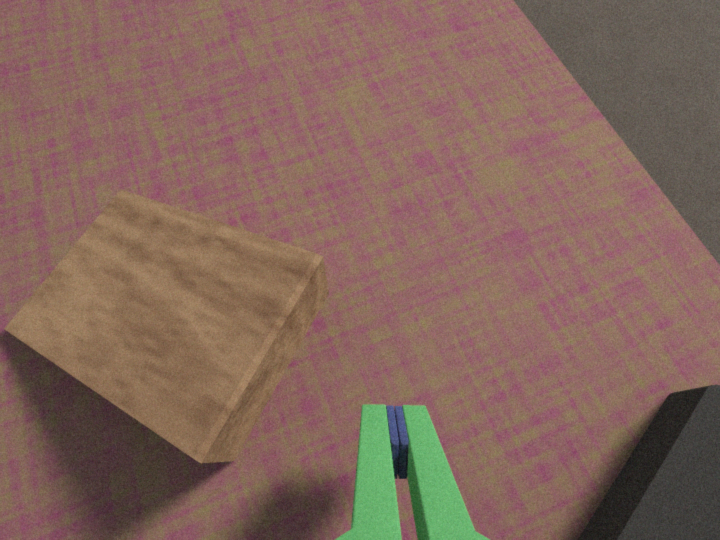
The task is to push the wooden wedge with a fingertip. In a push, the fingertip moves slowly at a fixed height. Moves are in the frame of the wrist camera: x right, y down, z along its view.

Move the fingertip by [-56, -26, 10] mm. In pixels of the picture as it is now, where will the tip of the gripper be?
[193, 319]

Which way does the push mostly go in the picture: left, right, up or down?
left

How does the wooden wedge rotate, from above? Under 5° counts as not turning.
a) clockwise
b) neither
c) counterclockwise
b

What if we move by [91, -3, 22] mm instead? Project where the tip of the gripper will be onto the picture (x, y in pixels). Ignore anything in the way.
[683, 388]
